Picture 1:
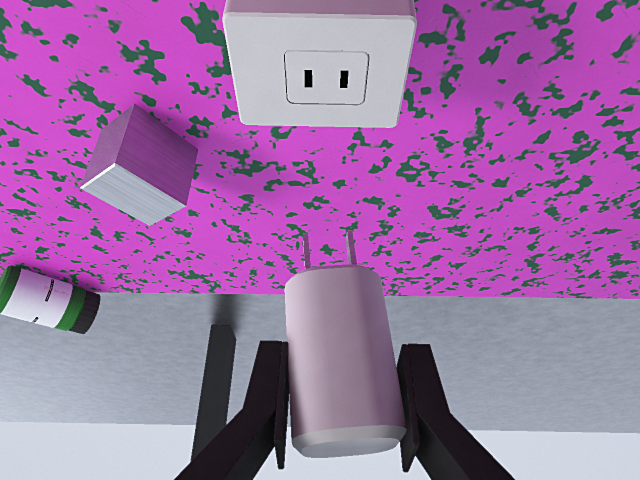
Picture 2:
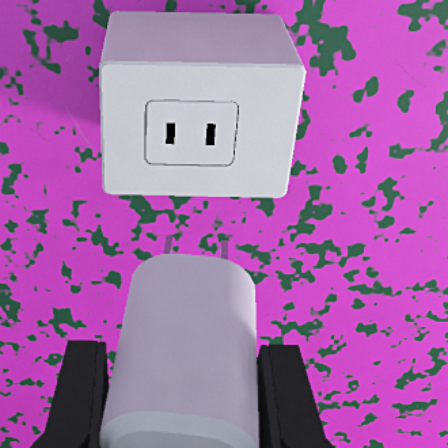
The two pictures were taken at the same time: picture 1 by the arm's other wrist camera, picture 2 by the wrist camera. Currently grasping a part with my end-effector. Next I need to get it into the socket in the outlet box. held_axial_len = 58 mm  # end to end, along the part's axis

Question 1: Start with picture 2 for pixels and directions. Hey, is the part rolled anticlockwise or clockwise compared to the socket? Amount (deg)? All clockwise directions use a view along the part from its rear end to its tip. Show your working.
Across its tip, its midline runs from (166, 245) to (227, 250)
Matched to the socket, that would run from (166, 245) to (227, 250)
So it's rolled about 0°
So: 0 degrees
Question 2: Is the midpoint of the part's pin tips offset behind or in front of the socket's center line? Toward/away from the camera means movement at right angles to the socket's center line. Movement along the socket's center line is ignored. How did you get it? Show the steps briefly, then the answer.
Picture 2: tip at (196, 247), socket at (190, 134)
Picture 1: tip at (327, 236), socket at (326, 79)
Let g be the gap along the axis, d the offset away from picture 2's camera, and s the offset to the right in picture 2
s ≈ -0.7 mm
In picture 2 it looks 26.2 mm out along the axis: 0.48 g + 0.88 d = 26.2
In picture 1 it looks 43.6 mm out along the axis: 0.63 g - 0.77 d + 0.09 s = 43.6
Solving: g = 63.4 mm, d = -4.8 mm
So: in front
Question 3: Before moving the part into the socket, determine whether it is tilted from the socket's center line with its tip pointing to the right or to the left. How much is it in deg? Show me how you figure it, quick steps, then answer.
Tip at (196, 247)
50 mm back along its center line: (179, 431)
If it were straight, that would be at (209, 431)
The difference has a component of 29.7 px to the left
At about 5.92 px/mm, that's 29.7 / 5.92 = 5.0 mm
Its rear end leans asin(5.0 / 50) = 6° that way, so its tip points to the right
So: 6 degrees right
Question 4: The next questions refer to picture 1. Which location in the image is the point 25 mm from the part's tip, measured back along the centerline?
(335, 315)
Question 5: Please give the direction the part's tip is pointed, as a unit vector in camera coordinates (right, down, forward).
[-0.08, -0.83, 0.55]
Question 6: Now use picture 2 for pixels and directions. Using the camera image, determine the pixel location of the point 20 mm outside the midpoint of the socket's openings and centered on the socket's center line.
(193, 166)
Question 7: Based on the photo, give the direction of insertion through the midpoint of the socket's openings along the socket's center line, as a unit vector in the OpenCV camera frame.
[0.02, -0.57, 0.82]
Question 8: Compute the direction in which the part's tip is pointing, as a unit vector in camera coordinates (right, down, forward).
[0.12, -0.57, 0.81]
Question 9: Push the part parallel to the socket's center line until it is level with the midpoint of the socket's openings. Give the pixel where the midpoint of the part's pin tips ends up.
(187, 121)
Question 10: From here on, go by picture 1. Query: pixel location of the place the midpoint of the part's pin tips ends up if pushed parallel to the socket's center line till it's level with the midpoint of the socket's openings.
(329, 89)
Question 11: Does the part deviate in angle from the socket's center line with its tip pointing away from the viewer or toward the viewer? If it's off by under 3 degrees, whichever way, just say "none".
none
